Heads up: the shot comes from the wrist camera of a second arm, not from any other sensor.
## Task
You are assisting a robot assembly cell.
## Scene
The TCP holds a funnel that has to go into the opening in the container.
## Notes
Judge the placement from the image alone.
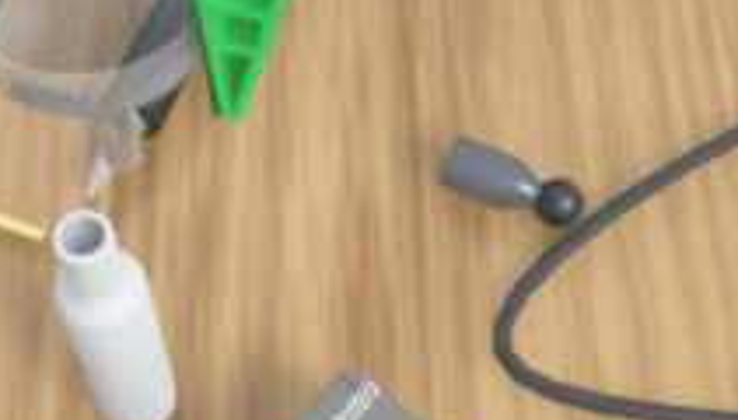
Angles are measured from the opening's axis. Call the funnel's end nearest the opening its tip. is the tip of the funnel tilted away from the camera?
yes
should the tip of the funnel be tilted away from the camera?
no
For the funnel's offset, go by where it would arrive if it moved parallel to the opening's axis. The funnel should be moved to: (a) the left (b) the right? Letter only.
a
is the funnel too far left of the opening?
no
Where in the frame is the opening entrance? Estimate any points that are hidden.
(82, 235)
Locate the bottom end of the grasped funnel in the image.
(123, 159)
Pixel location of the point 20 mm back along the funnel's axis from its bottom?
(110, 102)
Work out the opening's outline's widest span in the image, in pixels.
47
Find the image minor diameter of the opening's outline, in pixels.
40
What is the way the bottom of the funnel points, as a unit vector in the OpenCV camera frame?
[-0.05, 0.36, 0.93]
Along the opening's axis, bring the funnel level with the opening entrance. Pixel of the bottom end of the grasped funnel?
(137, 214)
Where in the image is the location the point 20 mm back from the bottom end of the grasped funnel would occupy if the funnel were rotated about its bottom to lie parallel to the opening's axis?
(107, 96)
